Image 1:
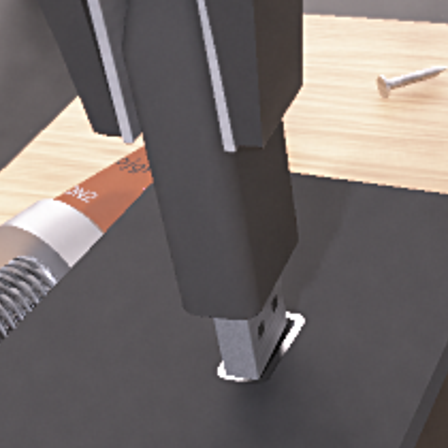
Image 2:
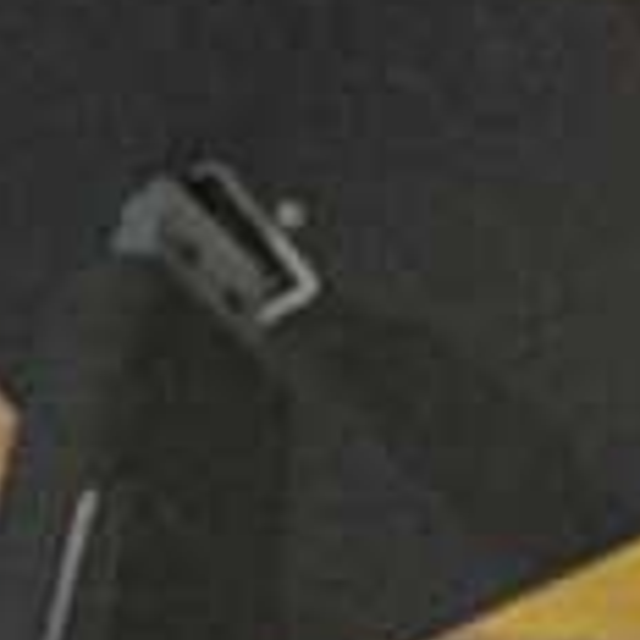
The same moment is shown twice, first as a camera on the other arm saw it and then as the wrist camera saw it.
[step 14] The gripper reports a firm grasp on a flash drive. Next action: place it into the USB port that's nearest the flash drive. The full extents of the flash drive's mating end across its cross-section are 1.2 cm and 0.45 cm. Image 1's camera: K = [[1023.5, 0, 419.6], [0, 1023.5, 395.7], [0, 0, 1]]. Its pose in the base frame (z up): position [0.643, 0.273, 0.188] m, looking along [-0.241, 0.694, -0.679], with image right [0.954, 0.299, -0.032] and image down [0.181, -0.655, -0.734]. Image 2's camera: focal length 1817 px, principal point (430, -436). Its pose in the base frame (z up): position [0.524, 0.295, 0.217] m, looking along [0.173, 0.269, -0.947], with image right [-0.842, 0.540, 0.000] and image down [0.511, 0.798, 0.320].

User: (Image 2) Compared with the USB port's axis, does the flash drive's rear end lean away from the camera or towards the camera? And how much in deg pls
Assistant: 0°
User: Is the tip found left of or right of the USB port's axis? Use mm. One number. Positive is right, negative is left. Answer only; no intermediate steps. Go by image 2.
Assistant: -3
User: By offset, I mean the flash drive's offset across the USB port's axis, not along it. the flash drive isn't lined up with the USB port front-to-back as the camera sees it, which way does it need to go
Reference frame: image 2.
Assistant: back, away from the camera
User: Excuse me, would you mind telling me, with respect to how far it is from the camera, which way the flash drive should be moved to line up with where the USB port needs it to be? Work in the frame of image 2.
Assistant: Farther from the camera
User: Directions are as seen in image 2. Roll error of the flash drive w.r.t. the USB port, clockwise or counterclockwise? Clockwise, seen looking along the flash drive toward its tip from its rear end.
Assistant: counterclockwise
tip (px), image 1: (257, 349)
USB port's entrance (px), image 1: (261, 345)
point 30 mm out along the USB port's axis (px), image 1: (225, 143)
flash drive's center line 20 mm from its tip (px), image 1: (233, 218)
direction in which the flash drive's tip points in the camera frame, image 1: [0.03, 0.73, 0.68]
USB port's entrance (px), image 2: (232, 243)
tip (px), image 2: (197, 239)
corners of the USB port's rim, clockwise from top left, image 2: (157, 201), (212, 170), (305, 285), (251, 314)
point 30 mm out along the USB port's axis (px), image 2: (182, 571)
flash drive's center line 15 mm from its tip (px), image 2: (170, 387)
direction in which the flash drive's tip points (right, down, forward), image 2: [0.00, -0.32, 0.95]
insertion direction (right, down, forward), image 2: [0.00, -0.32, 0.95]
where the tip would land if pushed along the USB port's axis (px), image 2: (200, 222)
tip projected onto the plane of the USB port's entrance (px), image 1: (259, 360)
